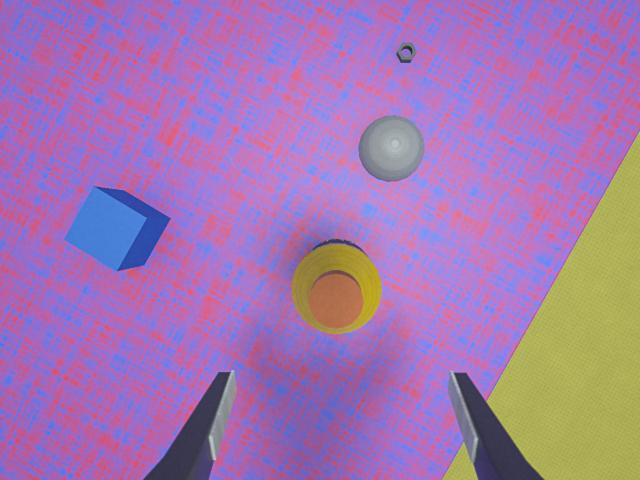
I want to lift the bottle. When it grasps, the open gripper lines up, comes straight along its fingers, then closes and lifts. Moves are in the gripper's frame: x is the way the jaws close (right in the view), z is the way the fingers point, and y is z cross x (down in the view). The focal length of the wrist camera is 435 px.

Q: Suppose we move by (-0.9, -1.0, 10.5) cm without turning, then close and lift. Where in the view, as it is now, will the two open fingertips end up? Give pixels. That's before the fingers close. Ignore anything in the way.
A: (258, 242) and (390, 241)

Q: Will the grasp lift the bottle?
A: No.
